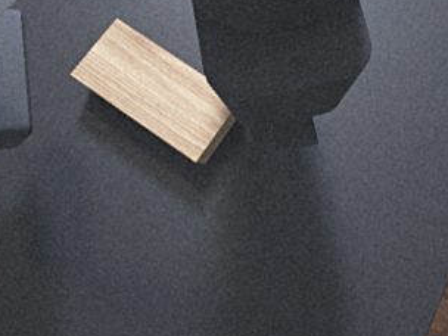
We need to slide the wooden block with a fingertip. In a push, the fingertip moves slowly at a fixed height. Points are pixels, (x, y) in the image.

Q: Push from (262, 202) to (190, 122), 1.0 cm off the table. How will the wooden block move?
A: It slides along with almost no turn.
